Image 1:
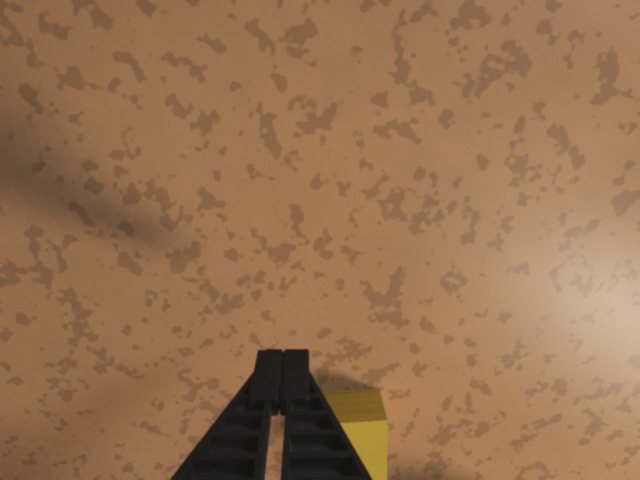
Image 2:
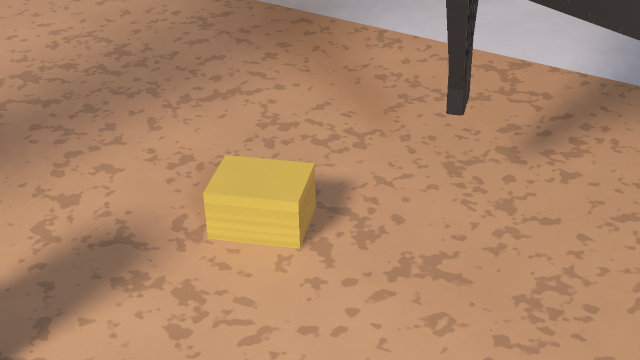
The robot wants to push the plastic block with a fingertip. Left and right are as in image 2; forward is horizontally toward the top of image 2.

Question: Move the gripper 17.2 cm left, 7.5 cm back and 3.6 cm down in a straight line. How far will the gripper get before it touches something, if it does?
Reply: All the way
